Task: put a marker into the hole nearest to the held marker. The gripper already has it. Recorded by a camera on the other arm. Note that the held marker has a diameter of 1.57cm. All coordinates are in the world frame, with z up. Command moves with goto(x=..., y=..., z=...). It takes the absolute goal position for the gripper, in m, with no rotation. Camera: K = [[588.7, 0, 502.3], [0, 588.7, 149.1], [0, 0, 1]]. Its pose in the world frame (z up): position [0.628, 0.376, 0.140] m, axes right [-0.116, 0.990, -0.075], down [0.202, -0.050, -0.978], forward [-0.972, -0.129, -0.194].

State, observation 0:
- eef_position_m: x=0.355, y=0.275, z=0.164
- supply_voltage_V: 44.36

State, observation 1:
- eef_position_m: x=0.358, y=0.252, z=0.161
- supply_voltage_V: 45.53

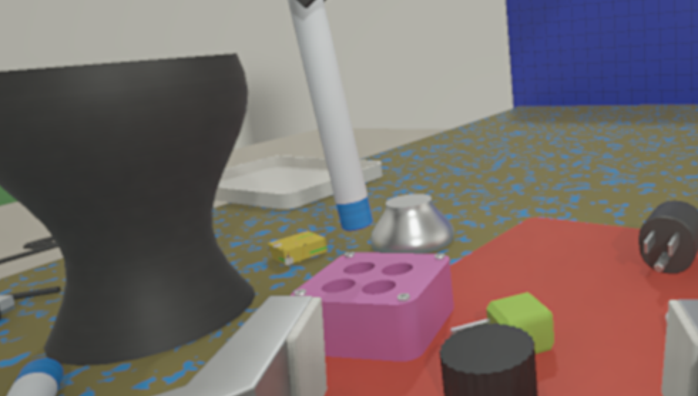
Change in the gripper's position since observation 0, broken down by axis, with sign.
x=0.003, y=-0.023, z=-0.003
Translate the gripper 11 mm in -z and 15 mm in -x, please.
goto(x=0.343, y=0.252, z=0.150)
